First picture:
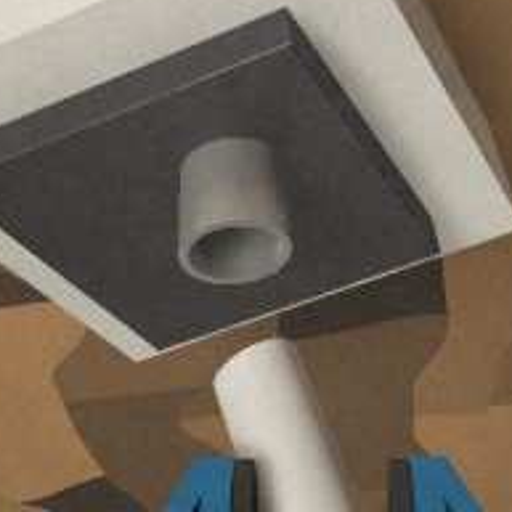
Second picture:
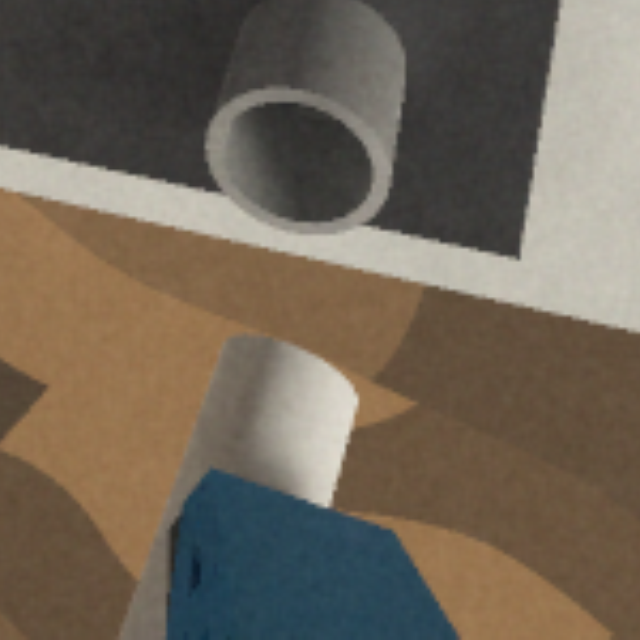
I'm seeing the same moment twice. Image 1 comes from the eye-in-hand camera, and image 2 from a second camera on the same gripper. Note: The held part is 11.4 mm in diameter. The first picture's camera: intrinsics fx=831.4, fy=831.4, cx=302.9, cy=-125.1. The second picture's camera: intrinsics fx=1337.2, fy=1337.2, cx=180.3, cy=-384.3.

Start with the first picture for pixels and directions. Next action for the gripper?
Tilt the held part's rear end 18 deg left, pivoting on its tip. Move the held part 2.1 mm left and 4.2 mm away from the camera. Then push it straight in.
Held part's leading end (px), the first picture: [255, 366]
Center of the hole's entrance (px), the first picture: [235, 253]
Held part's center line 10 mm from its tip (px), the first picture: [284, 445]
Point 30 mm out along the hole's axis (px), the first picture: [243, 484]
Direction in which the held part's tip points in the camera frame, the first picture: [-0.40, -0.53, 0.75]
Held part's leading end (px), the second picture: [289, 374]
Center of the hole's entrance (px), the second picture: [296, 163]
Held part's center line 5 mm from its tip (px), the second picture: [268, 439]
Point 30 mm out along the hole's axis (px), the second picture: [223, 470]
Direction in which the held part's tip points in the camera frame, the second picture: [0.37, -0.59, 0.71]
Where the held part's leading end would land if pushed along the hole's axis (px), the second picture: [324, 200]
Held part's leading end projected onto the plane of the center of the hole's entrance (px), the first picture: [248, 236]

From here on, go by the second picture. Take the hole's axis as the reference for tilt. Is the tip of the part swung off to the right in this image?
Yes.

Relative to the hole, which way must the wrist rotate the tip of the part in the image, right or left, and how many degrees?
Left, 6 degrees
